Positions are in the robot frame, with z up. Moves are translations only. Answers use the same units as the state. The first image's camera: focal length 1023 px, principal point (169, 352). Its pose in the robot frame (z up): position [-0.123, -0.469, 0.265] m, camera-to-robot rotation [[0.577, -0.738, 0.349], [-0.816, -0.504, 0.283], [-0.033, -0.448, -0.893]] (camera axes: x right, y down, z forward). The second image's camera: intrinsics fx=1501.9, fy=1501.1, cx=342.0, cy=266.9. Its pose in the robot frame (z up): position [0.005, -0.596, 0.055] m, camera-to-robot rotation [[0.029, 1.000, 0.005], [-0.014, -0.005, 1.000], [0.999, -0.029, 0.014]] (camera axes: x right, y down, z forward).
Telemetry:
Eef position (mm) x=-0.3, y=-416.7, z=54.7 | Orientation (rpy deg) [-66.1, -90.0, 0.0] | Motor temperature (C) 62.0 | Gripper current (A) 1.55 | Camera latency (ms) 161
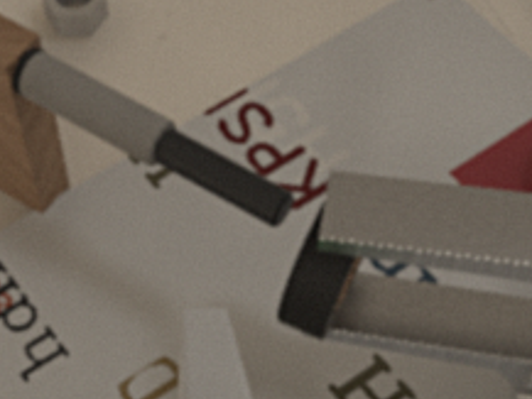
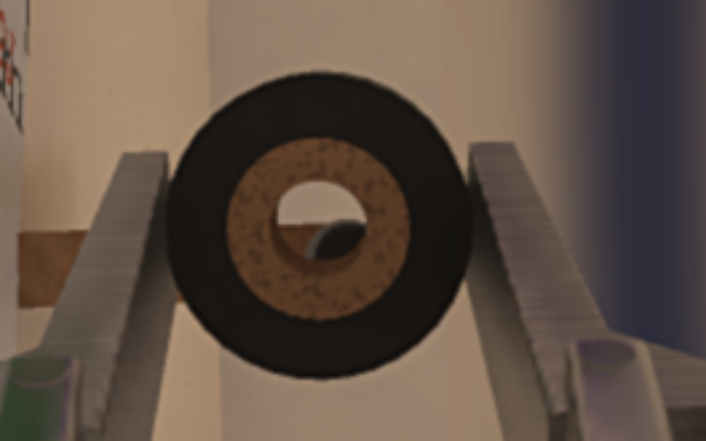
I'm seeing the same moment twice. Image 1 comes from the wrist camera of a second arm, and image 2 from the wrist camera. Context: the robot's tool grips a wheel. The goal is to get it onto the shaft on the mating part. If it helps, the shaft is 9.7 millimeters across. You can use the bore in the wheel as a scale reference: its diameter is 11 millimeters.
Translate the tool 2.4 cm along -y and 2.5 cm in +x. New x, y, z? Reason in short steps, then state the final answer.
Now at x=-0.3, y=-416.7, z=54.7
Move by x=25.0, y=-24.0, z=0.0
x: -0.3 + 25.0 = 24.7
y: -416.7 - 24.0 = -440.7
z: 54.7 + 0.0 = 54.7
Answer: x=24.7, y=-440.7, z=54.7
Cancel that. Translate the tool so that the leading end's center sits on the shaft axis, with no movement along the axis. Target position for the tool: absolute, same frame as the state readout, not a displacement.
x=5.2, y=-416.7, z=58.3
